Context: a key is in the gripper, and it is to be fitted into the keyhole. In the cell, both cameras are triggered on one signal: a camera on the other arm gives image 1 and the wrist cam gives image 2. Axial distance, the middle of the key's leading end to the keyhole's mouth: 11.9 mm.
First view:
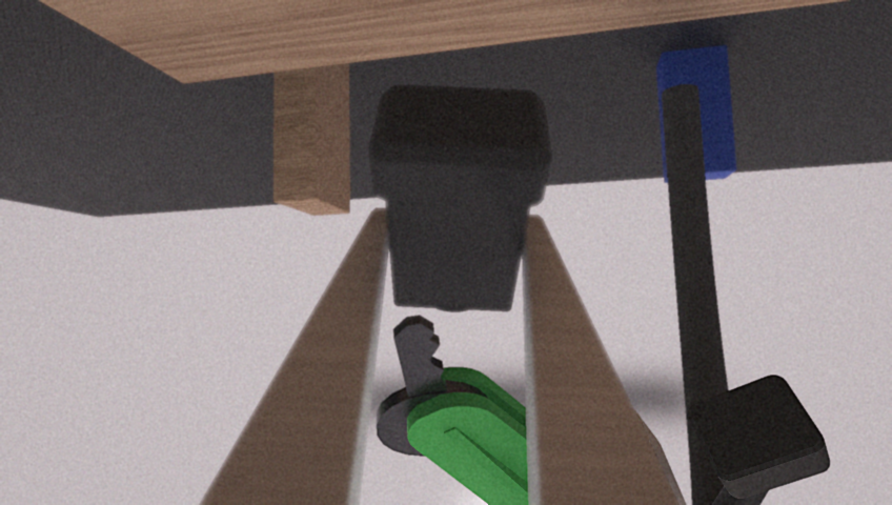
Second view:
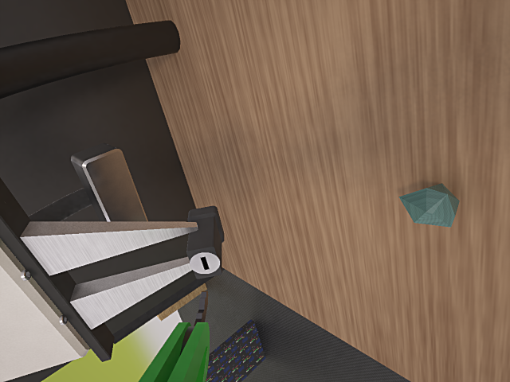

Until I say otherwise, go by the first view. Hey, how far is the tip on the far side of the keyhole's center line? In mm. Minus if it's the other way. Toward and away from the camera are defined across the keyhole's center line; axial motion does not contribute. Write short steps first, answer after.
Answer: The first view: tip at (413,320), keyhole at (453,277)
The second view: tip at (205,293), keyhole at (204,263)
Let g be the gap along the axis, d the offset away from the first view's camera, and s the offset to the right in the first view
s ≈ -7.3 mm
In the first view it looks 8.4 mm out along the axis: 0.63 g - 0.77 d - 0.05 s = 8.4
In the second view it looks 0.9 mm across the axis (right is positive): 0.98 d - 0.22 s = 0.9
Solving: g = 11.9 mm, d = -0.7 mm
So: -0.7
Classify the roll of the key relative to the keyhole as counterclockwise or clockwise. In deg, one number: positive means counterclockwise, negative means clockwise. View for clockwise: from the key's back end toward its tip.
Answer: -9
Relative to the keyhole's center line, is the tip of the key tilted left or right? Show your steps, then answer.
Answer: Tip at (413,320)
20 mm back along its center line: (426,380)
If it were straight, that would be at (415,373)
The difference has a component of 10.5 px right
At about 4.65 px/mm, that's 10.5 / 4.65 = 2.3 mm
Its back end leans asin(2.3 / 20) = 7° that way, so its tip points left
So: Left
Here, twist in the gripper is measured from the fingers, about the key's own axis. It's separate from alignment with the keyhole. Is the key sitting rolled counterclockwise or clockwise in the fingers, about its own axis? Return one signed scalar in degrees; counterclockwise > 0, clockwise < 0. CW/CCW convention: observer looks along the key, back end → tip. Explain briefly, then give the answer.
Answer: Across its tip, its midline runs from (406,321) to (420,319)
Square in the fingers, that would run from (406,321) to (420,319)
So it's rolled about 0°
So: 0
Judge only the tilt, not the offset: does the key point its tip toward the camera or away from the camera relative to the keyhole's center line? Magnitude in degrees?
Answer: Away, 5°
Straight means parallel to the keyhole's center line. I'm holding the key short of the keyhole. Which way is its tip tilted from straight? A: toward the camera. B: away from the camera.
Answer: B
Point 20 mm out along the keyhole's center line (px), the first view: (450,340)
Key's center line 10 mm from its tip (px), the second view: (202,309)
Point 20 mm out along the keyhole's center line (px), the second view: (203,297)
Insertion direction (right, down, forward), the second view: [-0.10, -0.53, 0.84]
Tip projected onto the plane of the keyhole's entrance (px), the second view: (206,273)
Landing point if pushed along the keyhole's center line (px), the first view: (411,280)
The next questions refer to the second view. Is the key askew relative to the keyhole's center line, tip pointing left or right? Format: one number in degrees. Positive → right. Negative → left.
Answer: 7
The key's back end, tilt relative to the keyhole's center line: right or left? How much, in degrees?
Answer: Left, 7°
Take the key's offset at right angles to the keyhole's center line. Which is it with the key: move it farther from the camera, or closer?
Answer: Move it closer to the camera, 7.3 mm.
